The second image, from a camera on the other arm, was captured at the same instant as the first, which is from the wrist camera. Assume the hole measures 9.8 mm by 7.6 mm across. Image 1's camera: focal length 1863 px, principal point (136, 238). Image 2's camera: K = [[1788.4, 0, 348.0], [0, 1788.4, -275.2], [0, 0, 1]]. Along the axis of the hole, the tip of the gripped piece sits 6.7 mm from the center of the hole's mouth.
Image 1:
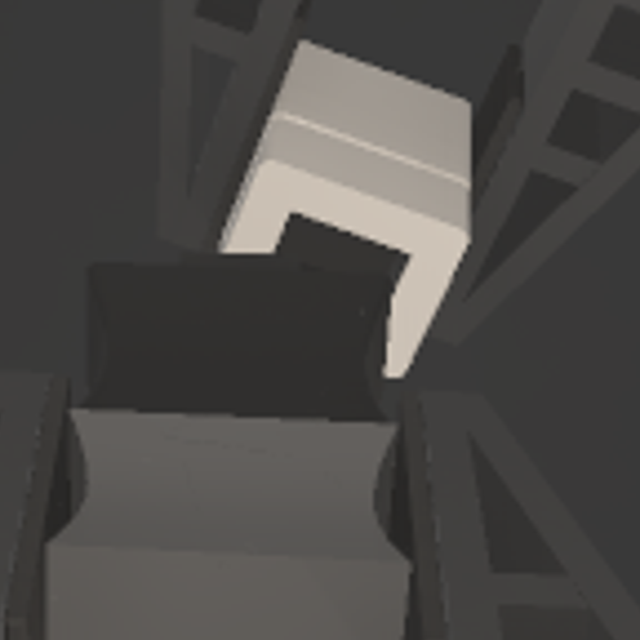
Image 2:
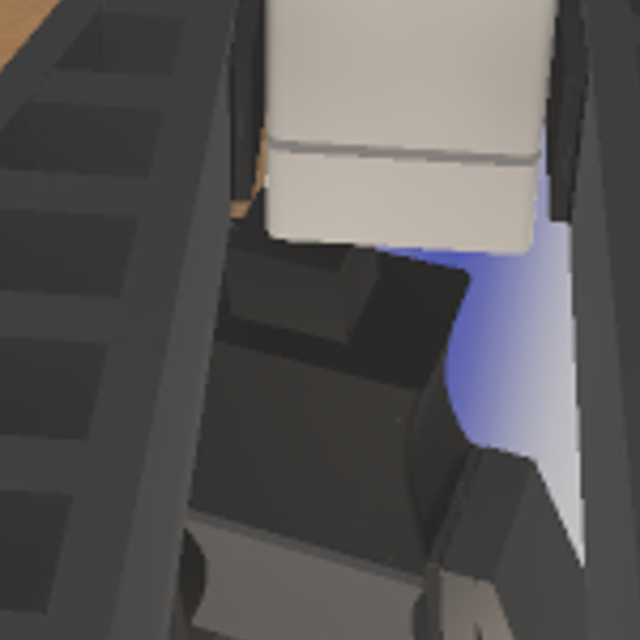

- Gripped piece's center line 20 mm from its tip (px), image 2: (321, 428)
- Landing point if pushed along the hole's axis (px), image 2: (299, 155)
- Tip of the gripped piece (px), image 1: (238, 288)
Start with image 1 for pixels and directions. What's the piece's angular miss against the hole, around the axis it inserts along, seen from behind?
17 degrees counterclockwise
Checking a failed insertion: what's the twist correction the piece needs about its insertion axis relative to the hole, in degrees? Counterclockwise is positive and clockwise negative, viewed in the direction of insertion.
-17°
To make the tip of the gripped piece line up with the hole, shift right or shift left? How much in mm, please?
6.8 mm right
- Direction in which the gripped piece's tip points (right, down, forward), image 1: [0.07, -0.50, 0.87]
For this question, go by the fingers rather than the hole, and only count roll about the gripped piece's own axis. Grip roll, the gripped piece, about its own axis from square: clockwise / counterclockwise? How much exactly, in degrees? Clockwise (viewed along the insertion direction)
0 degrees
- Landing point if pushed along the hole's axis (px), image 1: (248, 243)
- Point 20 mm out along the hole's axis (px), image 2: (392, 369)
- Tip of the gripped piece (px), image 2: (298, 228)
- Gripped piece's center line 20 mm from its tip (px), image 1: (231, 448)
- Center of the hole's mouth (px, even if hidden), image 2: (402, 164)
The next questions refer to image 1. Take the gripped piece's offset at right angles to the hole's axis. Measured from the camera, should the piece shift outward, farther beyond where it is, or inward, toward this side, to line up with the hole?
Outward
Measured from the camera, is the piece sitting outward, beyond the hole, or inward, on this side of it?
Inward
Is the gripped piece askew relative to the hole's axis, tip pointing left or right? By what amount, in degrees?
6 degrees left
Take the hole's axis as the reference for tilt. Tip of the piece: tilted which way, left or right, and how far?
6° to the left
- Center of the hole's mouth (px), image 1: (333, 272)
